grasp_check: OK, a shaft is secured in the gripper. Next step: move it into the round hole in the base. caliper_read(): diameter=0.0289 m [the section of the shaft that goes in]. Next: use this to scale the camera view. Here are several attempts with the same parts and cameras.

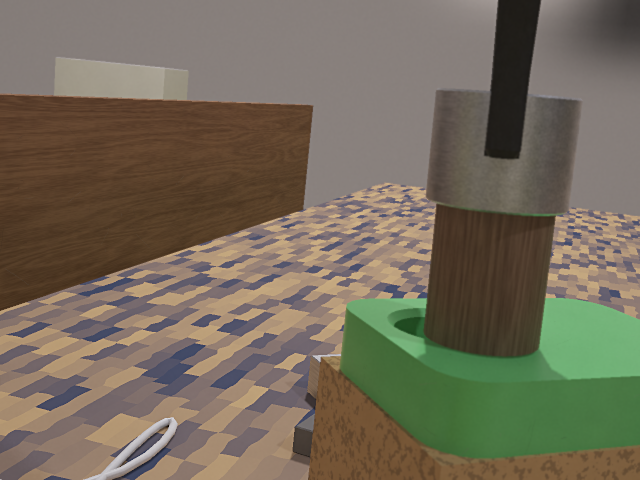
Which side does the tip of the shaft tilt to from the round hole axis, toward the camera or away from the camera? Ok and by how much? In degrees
0 degrees

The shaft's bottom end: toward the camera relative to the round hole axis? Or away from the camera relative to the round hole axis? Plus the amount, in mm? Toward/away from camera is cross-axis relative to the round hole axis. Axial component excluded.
toward, 9 mm
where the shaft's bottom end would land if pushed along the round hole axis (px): x=480, y=339

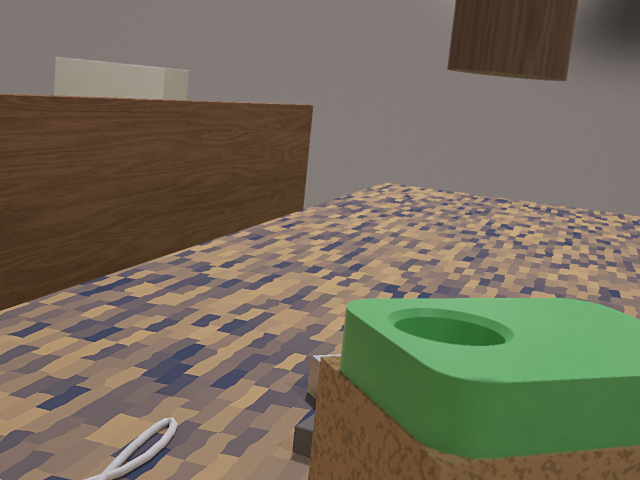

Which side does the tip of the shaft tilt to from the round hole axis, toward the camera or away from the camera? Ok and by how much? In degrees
0 degrees

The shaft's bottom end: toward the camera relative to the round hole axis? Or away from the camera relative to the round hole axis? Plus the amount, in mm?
toward, 3 mm
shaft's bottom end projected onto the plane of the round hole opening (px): x=470, y=331

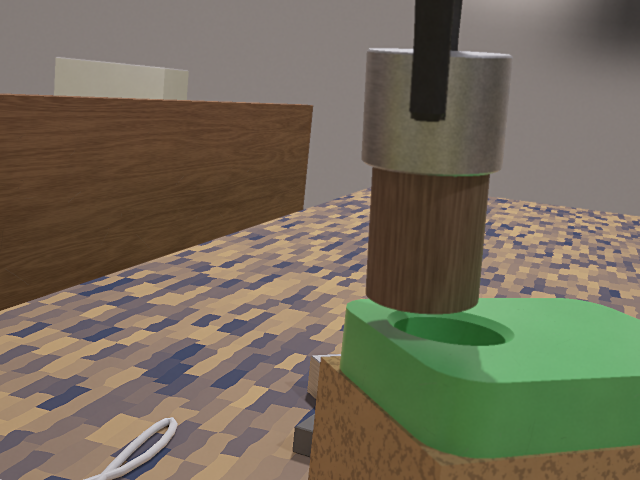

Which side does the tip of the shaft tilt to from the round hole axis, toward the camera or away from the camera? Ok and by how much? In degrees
away, 5 degrees

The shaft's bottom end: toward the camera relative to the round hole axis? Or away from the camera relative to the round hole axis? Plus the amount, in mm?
toward, 7 mm
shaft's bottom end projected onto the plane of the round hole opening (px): x=417, y=328
